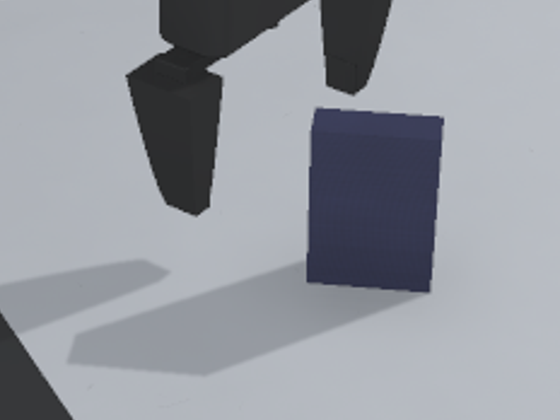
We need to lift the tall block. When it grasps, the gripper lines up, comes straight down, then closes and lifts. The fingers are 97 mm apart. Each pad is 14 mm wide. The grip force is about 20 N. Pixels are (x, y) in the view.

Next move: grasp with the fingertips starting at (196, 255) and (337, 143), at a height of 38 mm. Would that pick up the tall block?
No
